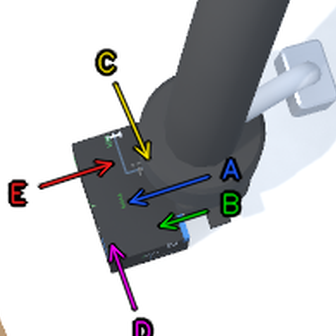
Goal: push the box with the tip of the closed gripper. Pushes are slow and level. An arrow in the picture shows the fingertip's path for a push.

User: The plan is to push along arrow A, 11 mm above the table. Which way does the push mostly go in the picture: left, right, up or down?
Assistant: left

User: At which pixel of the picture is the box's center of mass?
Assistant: [130, 197]

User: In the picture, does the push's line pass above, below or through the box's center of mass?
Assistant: Through it

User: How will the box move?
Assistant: It slides along with almost no turn.
